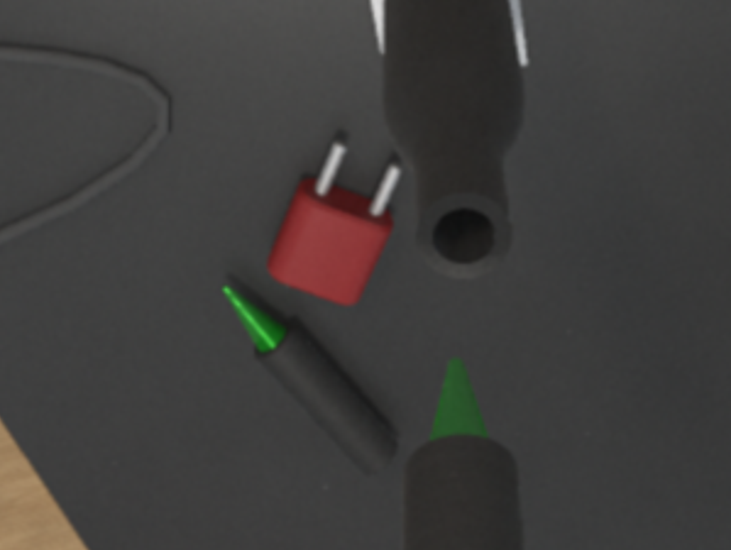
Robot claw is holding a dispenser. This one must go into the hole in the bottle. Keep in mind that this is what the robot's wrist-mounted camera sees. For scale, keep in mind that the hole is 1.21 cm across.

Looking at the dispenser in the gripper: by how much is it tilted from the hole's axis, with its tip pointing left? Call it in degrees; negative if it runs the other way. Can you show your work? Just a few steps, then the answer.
Tip at (456, 363)
30 mm back along its center line: (461, 491)
If it were straight, that would be at (463, 475)
The difference has a component of 2.9 px left
At about 6.58 px/mm, that's 2.9 / 6.58 = 0.4 mm
Its tail end leans asin(0.4 / 30) = 1° that way, so its tip points right
So: -1
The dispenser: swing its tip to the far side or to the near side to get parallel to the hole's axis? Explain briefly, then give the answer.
If it were straight, the dispenser would be seen about 34° from end-on
It's seen about 40° from end-on
Its tail end leans 40 - 34 = 6° to the far side, so its tip points to the near side
So: Far side
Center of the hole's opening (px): (464, 236)
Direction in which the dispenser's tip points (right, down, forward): [-0.03, -0.72, 0.69]
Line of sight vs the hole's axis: 29°
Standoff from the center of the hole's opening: 43.9 mm
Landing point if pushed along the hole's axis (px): (448, 233)
